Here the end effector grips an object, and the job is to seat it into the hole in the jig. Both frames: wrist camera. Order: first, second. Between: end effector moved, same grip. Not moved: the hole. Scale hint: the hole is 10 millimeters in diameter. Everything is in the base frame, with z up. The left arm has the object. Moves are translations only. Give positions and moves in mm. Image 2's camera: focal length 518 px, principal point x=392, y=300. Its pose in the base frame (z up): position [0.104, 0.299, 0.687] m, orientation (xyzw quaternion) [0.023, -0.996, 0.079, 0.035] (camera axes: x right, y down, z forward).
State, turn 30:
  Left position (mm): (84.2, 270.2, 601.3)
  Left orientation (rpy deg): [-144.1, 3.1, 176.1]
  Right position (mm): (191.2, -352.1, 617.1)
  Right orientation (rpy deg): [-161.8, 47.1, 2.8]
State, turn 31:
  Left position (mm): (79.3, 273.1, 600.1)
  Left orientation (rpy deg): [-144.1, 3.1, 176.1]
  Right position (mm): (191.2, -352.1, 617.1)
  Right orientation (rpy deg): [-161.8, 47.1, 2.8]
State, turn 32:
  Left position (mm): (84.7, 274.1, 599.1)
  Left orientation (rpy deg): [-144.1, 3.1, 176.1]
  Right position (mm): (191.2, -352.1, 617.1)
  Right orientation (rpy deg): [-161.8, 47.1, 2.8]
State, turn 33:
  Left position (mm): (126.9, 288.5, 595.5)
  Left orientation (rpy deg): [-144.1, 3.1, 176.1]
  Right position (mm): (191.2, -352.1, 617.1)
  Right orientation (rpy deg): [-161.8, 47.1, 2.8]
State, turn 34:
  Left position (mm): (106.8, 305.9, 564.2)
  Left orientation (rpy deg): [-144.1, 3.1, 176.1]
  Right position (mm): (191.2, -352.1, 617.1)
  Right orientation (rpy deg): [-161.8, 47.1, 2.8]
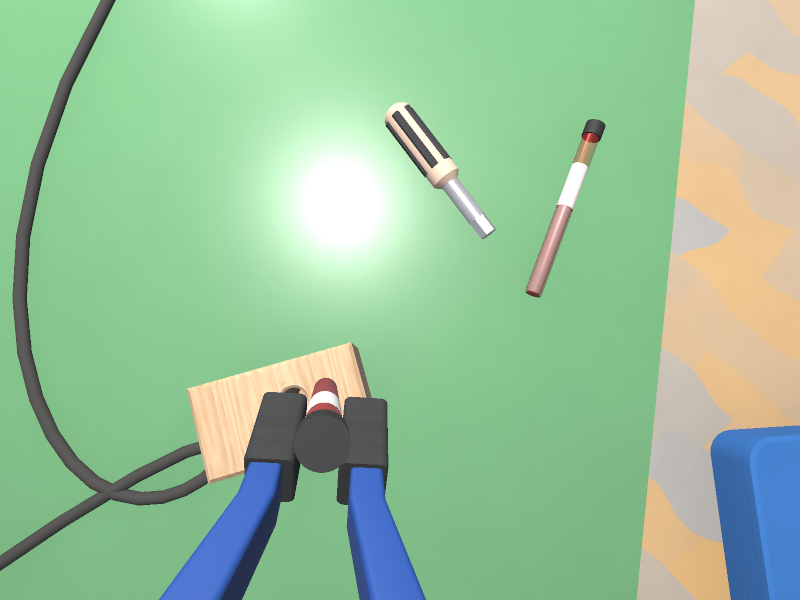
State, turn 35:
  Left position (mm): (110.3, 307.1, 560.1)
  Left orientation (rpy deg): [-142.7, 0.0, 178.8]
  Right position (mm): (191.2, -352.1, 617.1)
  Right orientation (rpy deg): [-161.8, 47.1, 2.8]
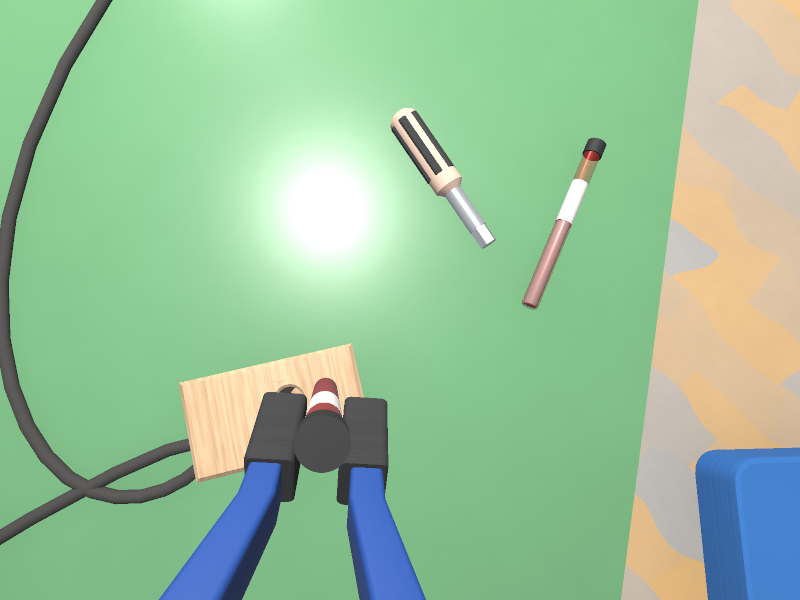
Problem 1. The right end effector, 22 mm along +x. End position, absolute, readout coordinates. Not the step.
(213.2, -352.1, 617.1)
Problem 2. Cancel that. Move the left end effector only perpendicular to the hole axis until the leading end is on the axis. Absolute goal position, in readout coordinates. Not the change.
(123.9, 311.8, 560.1)
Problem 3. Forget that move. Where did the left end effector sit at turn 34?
(106.8, 305.9, 564.2)
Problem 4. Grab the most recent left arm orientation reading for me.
[-142.7, 0.0, 178.8]
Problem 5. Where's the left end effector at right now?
(110.3, 307.1, 560.1)
